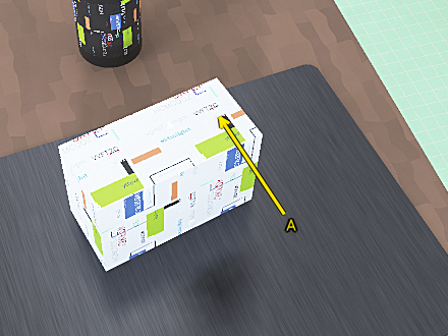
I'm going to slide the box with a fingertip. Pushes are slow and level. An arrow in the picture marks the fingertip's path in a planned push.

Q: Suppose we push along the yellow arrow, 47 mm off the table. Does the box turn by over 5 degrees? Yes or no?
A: Yes
